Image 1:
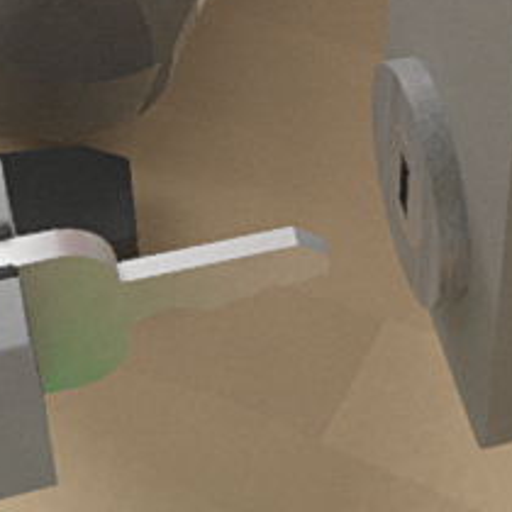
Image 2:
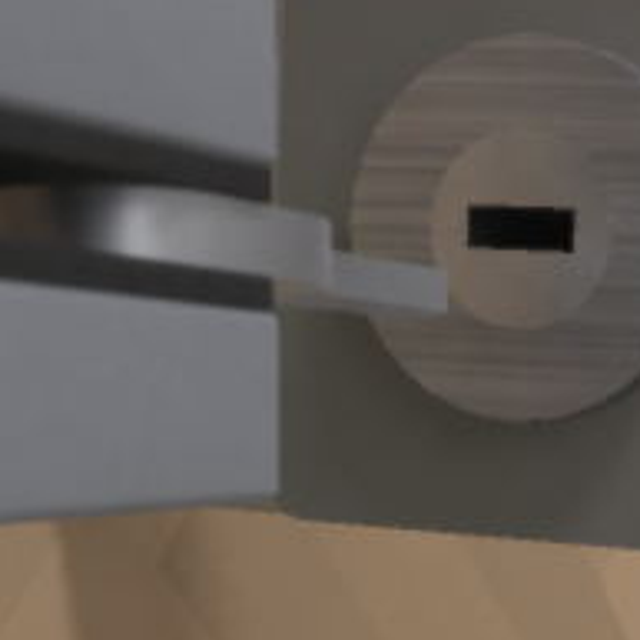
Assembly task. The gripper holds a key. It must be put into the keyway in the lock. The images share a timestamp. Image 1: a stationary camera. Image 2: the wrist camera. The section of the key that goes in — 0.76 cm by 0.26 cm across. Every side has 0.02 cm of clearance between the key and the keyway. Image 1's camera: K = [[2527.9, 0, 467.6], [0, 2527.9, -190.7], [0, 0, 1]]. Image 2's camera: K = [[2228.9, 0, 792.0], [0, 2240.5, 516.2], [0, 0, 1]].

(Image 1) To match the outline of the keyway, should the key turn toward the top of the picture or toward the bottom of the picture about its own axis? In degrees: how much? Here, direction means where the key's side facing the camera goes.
Down, 4.6 degrees
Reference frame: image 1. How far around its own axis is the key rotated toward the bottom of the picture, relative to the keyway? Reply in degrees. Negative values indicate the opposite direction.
-4.6
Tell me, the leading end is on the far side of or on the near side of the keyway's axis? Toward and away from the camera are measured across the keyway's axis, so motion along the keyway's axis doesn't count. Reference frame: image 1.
Near side
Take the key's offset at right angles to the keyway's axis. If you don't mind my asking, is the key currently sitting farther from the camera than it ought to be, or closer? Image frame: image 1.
closer
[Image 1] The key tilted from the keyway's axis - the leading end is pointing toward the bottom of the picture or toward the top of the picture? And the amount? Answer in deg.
Up, 0.3 degrees
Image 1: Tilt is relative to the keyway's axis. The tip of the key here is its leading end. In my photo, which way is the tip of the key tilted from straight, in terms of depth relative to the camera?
Toward the camera
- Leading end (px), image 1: (326, 254)
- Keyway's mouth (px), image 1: (404, 185)
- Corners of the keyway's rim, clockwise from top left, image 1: (401, 149), (409, 170), (407, 220), (399, 199)
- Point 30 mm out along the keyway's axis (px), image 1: (122, 242)
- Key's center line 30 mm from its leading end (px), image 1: (36, 316)
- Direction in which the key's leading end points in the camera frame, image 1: [0.97, -0.18, 0.18]
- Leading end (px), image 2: (420, 297)
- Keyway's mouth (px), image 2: (520, 228)
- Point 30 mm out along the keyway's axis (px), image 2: (288, 195)
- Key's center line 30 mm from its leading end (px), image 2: (116, 251)
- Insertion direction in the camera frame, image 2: [0.31, -0.06, 0.95]
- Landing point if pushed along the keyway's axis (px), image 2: (487, 301)
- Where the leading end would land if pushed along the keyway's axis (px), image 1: (417, 235)
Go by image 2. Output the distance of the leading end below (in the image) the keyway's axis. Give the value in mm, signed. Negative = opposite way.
+5
